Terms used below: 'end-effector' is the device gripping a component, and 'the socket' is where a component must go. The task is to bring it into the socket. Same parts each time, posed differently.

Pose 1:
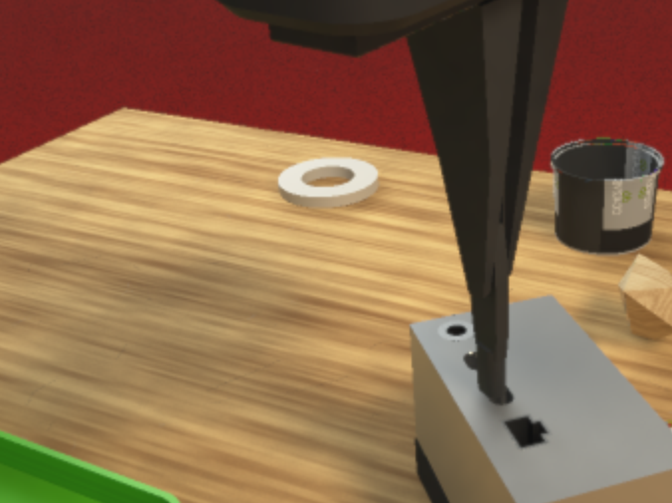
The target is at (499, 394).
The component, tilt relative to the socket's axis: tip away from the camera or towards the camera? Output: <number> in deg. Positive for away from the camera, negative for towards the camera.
-2
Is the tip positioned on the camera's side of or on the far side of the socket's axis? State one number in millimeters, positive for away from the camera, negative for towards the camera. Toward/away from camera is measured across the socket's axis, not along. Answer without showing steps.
0
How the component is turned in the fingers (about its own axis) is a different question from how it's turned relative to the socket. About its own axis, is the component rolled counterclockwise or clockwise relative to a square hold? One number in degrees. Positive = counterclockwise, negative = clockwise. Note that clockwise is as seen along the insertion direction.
-26
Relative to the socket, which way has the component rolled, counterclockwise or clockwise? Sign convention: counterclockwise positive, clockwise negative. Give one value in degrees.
12

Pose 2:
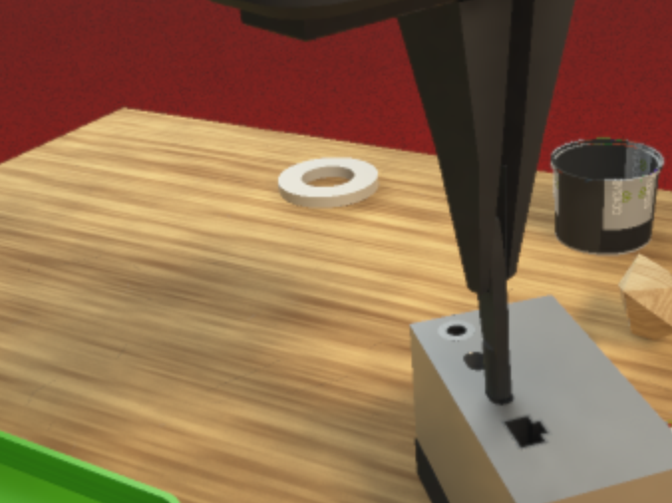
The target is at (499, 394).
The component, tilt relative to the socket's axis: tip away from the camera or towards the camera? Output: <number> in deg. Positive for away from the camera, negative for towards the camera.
-8
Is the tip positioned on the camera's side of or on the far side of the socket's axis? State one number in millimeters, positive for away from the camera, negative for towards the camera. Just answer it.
0
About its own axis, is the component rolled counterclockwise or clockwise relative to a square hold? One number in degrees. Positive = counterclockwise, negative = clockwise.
-26
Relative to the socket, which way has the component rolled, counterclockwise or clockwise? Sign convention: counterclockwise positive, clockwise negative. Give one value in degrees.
0

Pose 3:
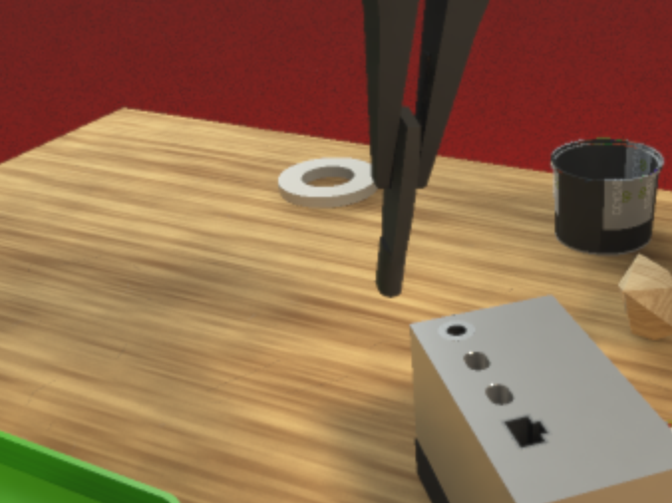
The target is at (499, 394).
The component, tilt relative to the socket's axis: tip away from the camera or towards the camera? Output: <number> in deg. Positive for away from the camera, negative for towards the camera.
8
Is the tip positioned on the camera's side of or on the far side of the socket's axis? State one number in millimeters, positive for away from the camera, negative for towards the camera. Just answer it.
7
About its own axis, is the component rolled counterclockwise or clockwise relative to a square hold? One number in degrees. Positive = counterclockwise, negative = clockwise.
1
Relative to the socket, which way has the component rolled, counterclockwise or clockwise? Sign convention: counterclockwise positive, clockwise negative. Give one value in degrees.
0

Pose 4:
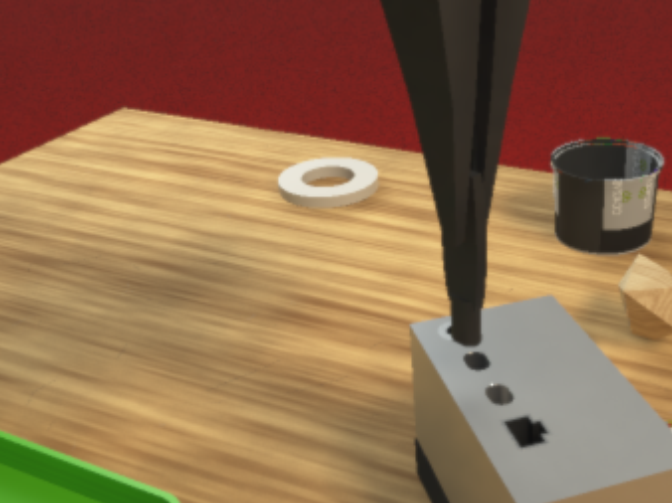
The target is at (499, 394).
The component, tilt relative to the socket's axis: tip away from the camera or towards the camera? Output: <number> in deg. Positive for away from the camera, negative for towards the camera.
0
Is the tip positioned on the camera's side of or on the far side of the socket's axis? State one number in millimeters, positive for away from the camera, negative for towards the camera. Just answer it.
11
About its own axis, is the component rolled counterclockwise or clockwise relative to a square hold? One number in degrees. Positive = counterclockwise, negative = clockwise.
-1
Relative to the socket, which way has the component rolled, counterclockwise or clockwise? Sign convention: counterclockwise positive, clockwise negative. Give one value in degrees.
27

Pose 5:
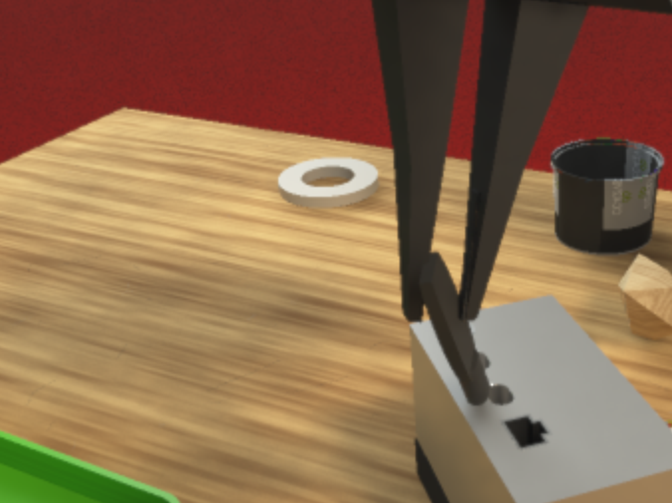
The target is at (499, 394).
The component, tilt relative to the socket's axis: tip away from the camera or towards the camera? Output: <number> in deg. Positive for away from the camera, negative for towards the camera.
18
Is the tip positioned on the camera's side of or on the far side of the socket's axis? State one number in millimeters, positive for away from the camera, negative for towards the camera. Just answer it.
-1
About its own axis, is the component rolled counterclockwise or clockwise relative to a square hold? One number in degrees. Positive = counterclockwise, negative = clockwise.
-25
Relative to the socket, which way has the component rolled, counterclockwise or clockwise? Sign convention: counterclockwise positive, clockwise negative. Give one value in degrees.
-31

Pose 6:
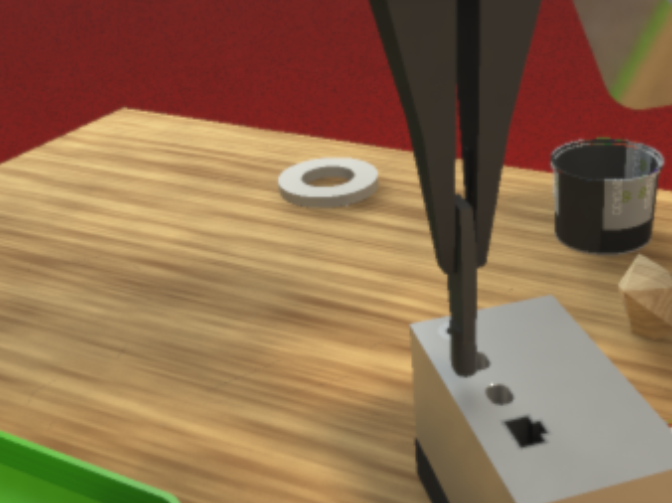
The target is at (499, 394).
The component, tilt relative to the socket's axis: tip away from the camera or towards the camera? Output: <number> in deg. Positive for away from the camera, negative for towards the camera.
0
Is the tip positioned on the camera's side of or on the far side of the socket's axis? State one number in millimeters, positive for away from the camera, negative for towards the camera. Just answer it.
6
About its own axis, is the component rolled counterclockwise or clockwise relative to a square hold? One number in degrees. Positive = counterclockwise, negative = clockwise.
0
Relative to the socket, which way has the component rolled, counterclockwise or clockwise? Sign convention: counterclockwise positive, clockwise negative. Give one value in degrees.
0

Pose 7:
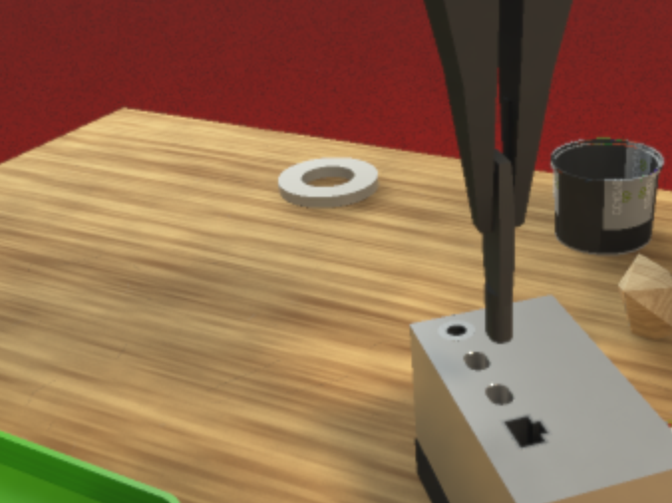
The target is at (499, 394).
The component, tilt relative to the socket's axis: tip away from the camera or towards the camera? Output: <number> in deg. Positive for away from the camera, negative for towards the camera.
0
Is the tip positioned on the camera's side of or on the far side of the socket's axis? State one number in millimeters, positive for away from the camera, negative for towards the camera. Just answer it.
0
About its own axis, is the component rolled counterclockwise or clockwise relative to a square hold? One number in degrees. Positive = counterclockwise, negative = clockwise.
0
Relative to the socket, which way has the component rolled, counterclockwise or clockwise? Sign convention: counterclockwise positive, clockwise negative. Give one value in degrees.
0

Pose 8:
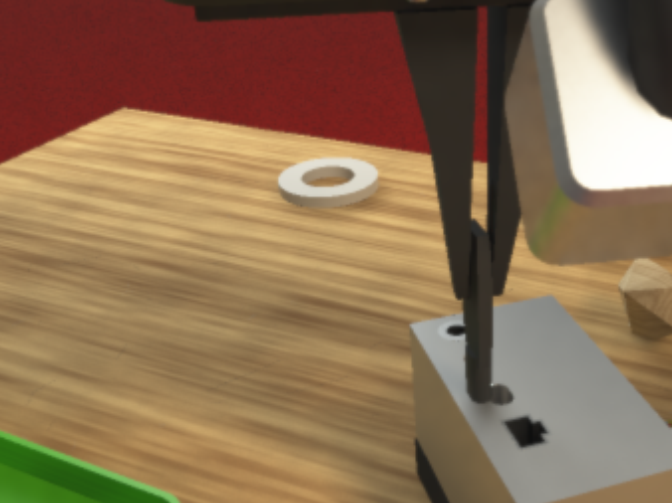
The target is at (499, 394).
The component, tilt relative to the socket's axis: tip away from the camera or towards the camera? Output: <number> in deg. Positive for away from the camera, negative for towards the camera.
0
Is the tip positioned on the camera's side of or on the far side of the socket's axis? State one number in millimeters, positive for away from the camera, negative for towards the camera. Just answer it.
0
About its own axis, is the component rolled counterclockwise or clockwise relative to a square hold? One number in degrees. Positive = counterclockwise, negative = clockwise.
9
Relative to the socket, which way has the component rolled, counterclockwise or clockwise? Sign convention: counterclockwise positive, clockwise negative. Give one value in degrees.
0
